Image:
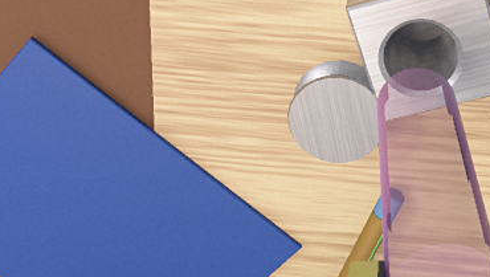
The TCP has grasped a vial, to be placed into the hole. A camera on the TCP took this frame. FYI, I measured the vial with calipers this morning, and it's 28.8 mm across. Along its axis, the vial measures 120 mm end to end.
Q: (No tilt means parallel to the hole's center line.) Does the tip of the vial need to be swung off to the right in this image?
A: Yes.
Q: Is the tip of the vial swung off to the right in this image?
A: No.
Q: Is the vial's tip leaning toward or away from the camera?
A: It's leaning away from the camera.
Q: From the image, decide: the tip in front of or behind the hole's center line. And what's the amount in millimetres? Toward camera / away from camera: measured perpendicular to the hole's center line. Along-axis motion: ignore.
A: behind, 4.5 mm
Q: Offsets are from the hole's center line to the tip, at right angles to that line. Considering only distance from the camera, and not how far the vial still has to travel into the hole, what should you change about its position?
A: Move it closer to the camera
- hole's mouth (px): (420, 59)
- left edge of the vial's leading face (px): (380, 105)
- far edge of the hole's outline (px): (420, 93)
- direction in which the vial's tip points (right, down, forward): [-0.04, -0.38, 0.92]
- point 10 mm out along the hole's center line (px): (420, 69)
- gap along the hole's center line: 30.3 mm
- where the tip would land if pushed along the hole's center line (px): (416, 69)
